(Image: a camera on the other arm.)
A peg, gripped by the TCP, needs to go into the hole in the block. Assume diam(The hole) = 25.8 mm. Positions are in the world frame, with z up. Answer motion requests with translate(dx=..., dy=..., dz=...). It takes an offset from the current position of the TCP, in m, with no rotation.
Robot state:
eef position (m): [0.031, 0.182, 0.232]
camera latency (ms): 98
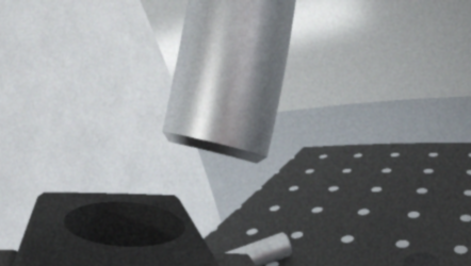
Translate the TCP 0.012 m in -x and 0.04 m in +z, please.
translate(dx=-0.012, dy=0.000, dz=0.040)
